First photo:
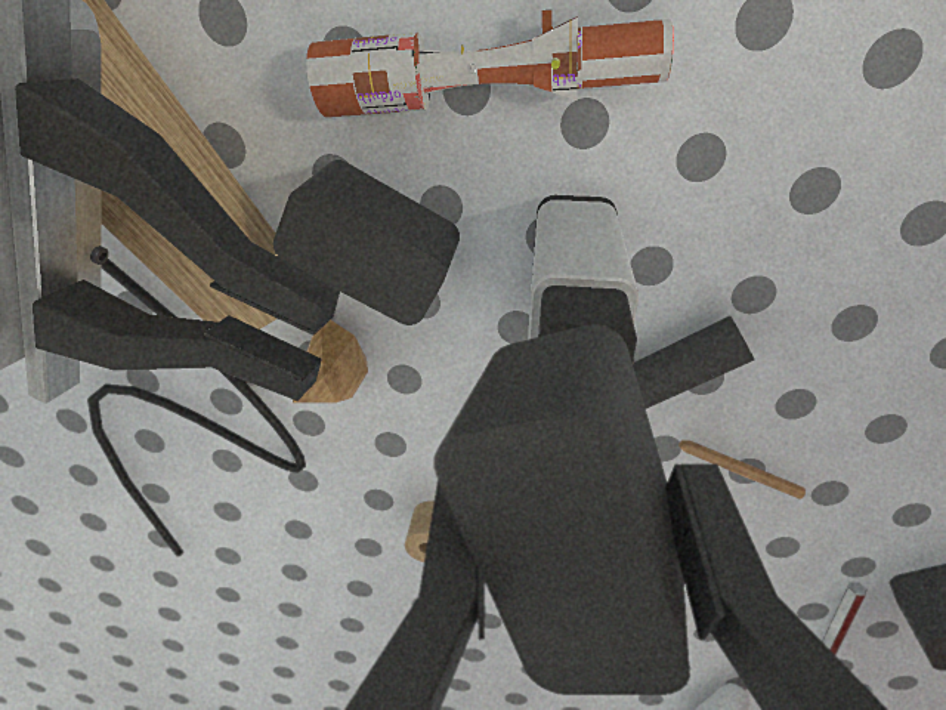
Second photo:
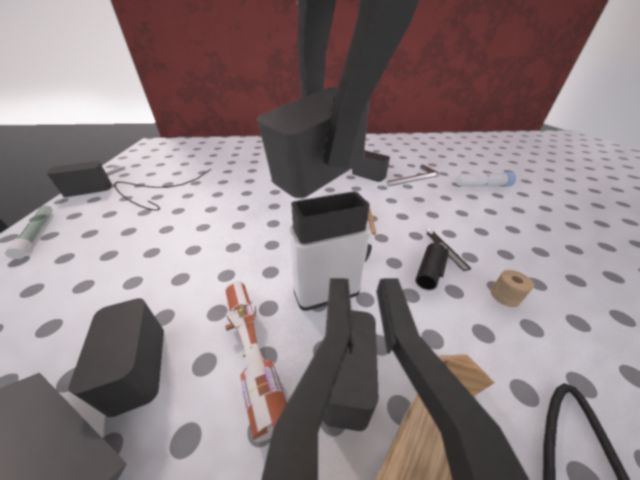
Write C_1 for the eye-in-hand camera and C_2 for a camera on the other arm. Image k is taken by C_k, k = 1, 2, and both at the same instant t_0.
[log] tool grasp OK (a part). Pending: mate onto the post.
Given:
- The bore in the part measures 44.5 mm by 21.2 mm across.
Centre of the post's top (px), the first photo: (578, 410)
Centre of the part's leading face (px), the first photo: (586, 452)
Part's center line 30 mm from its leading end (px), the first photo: (565, 573)
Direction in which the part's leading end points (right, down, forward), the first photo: [0.26, -0.42, 0.87]
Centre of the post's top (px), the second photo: (330, 203)
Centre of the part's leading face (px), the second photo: (319, 169)
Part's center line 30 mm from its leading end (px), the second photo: (315, 107)
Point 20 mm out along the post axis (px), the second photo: (331, 170)
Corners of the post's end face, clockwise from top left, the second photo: (289, 201), (356, 190), (371, 205), (299, 219)
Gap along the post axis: 21 mm
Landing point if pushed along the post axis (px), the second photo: (319, 205)
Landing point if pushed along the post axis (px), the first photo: (582, 384)

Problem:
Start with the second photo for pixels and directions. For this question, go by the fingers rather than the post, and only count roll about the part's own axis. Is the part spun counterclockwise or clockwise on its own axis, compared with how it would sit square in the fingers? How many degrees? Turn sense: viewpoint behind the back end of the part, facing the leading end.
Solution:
Counterclockwise, 21°

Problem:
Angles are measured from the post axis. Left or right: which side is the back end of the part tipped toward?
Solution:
Left

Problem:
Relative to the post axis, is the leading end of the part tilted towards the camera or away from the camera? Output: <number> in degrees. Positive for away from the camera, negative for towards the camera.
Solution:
11

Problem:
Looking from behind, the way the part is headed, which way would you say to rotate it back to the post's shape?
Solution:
Clockwise.

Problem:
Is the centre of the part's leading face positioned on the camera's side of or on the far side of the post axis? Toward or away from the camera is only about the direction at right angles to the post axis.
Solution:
Camera's side
